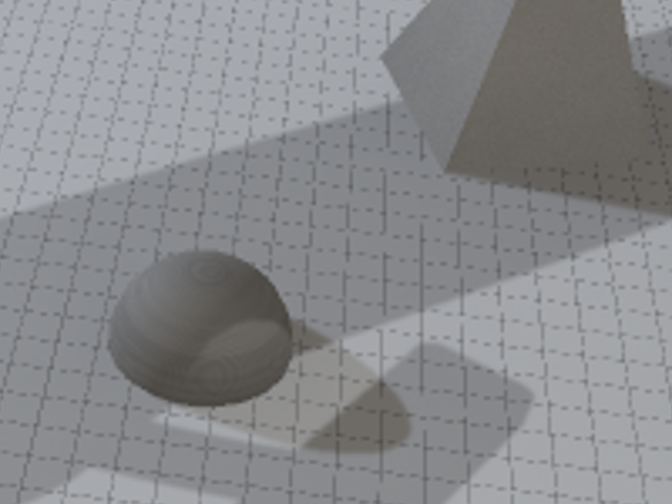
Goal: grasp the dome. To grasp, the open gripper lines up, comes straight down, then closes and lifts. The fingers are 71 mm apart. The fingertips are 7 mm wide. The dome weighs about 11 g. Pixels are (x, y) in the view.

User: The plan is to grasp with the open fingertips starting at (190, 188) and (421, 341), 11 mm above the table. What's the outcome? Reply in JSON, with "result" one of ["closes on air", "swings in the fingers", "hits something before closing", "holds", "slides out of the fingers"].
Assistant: {"result": "closes on air"}
